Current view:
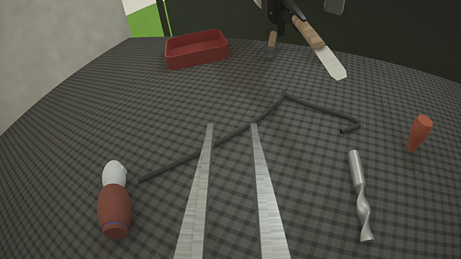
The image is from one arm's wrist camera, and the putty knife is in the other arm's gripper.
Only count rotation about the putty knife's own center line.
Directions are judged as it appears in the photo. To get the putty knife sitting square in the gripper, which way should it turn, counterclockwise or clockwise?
Clockwise
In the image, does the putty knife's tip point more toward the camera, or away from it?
Toward
